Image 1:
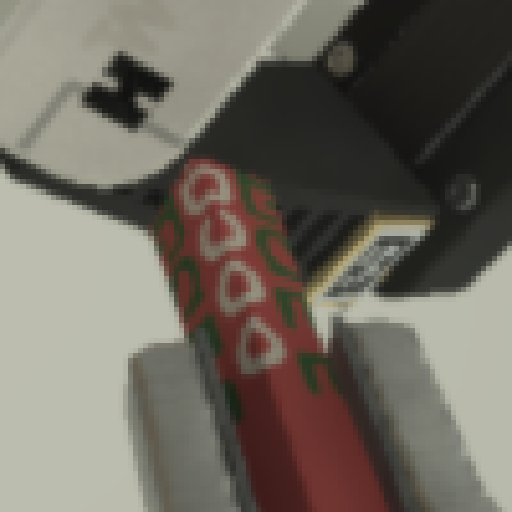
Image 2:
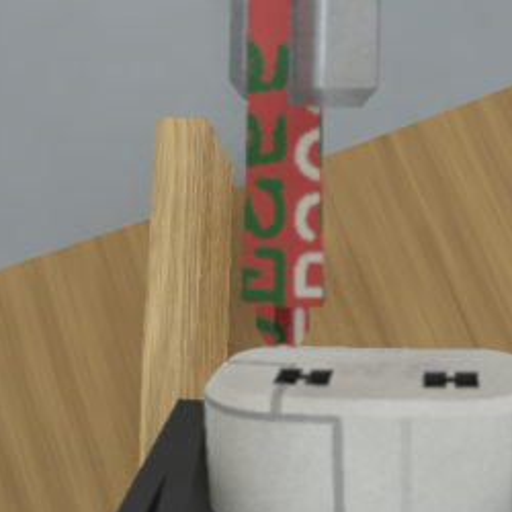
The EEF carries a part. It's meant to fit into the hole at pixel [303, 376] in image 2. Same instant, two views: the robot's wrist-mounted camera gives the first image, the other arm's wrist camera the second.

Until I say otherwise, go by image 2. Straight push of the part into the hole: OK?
No. Turn the part 8° clockwise, as seen from its back end. Shift the part 2 mm right and 7 mm to the far side. Then slide it straight in.

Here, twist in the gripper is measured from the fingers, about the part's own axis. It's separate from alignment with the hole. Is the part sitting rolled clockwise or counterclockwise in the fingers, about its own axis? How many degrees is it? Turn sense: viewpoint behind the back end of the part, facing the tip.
clockwise, 29°

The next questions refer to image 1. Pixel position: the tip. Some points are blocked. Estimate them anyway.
(197,176)

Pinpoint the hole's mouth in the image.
(126,92)

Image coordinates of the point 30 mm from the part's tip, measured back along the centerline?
(276,413)

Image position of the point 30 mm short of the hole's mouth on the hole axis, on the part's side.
(183,312)

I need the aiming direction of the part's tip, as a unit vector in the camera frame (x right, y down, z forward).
[-0.02, -0.58, 0.81]

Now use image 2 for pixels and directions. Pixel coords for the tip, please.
(283,343)

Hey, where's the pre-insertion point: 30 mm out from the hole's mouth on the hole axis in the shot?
(300,117)

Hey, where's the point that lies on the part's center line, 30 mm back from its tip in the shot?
(286,61)

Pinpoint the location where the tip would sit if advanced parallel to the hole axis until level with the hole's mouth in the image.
(284,396)

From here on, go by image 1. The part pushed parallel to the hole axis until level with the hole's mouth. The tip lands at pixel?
(186,137)

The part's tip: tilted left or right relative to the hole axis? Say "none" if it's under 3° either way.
none
